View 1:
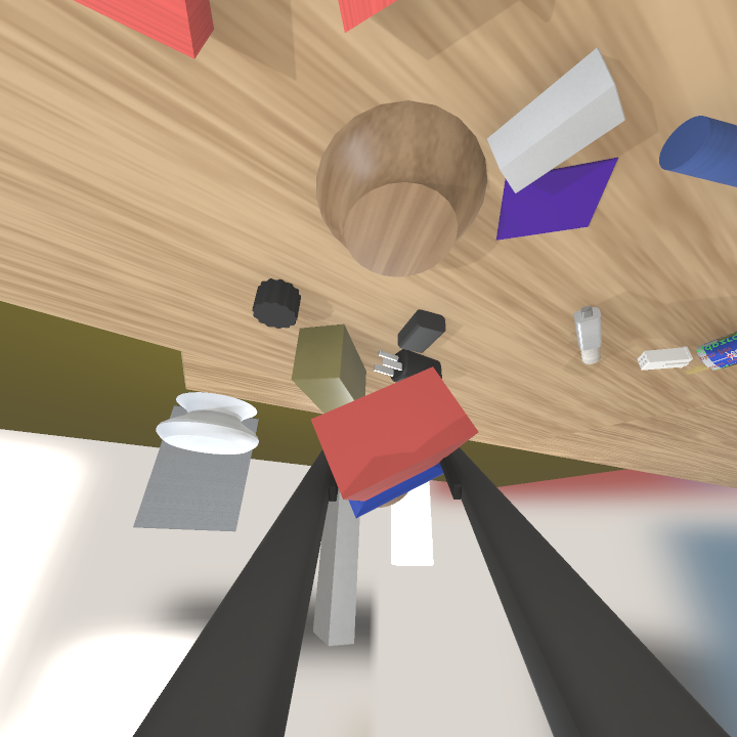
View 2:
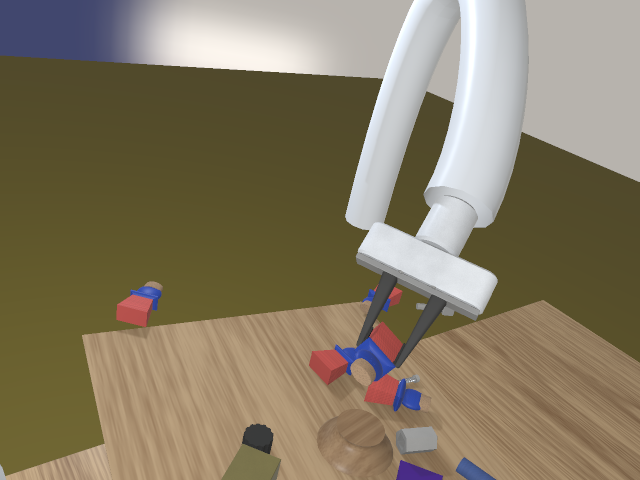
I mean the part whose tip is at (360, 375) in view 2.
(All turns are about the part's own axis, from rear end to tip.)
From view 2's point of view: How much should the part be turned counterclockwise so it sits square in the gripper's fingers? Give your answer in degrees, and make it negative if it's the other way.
+25
